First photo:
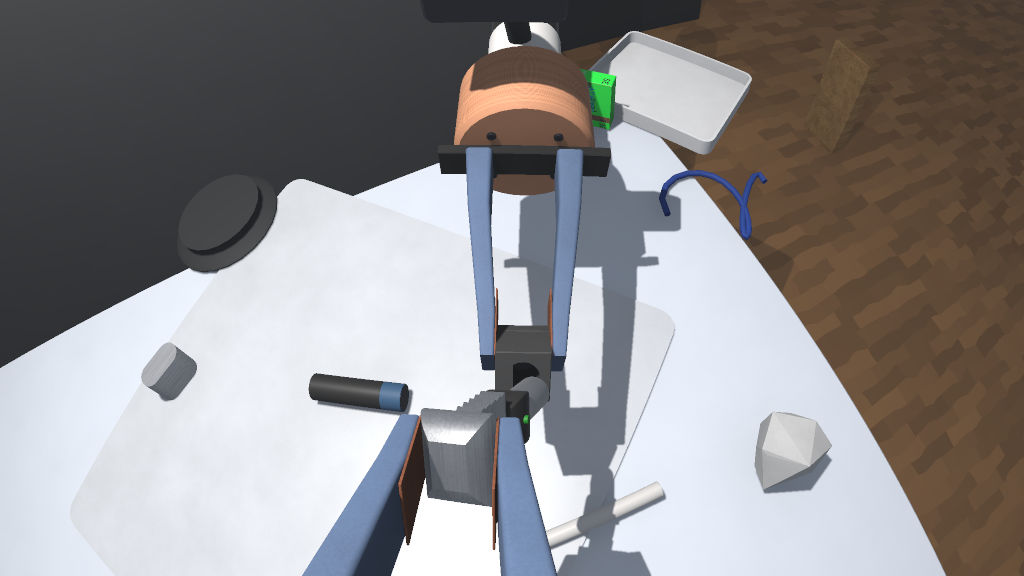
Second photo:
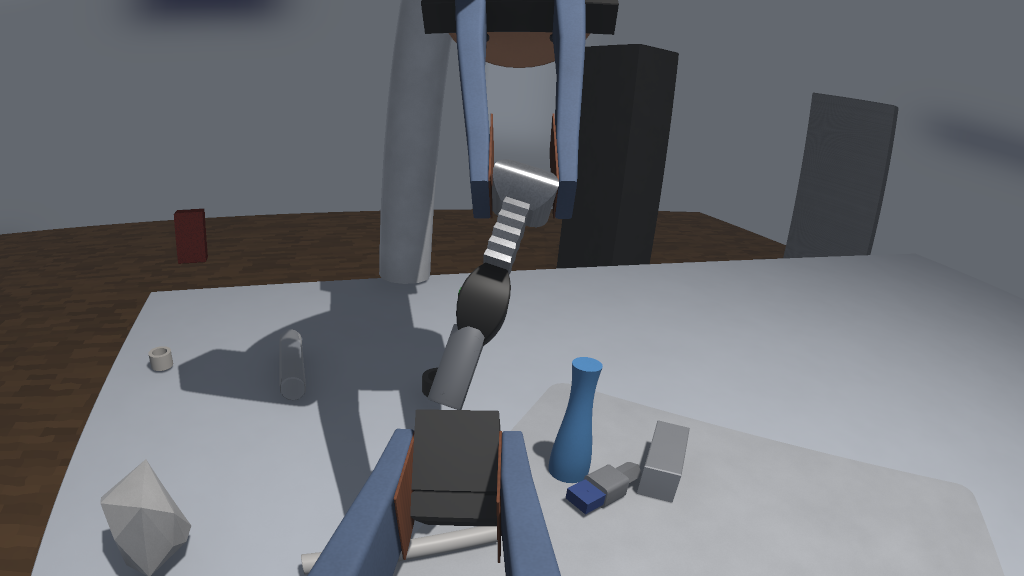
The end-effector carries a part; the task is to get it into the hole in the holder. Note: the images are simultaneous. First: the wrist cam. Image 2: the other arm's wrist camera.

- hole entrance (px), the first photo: (522, 377)
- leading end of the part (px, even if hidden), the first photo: (533, 392)
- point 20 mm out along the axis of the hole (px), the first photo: (523, 402)
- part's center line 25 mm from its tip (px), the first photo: (513, 410)
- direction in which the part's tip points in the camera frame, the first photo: [0.32, -0.07, 0.94]
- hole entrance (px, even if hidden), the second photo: (460, 419)
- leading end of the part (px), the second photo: (448, 406)
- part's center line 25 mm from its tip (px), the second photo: (475, 329)
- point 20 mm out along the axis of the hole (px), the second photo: (463, 355)
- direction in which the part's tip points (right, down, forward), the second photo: [-0.31, 0.92, -0.25]
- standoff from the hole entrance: 5 mm
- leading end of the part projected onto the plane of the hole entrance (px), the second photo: (447, 423)
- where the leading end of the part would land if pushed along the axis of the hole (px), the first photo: (533, 386)
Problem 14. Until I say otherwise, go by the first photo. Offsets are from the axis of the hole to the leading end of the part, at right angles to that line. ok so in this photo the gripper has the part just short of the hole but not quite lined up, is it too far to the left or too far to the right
too far to the right
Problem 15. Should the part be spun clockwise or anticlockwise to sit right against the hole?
clockwise
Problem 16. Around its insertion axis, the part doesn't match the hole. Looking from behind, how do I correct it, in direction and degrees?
Clockwise by 5°
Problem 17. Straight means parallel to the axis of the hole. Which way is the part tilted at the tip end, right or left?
Right
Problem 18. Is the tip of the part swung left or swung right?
It's swung right.
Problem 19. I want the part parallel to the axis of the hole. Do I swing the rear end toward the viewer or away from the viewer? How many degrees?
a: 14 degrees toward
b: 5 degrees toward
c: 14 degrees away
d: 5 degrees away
c
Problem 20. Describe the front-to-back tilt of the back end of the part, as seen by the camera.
Leaning toward the camera
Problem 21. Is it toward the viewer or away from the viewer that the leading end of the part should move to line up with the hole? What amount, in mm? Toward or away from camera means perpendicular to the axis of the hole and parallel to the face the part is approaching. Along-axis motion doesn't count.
4 mm toward
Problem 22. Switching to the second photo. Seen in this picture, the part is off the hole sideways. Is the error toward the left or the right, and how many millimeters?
Toward the left, 4 mm
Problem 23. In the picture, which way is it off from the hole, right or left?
left
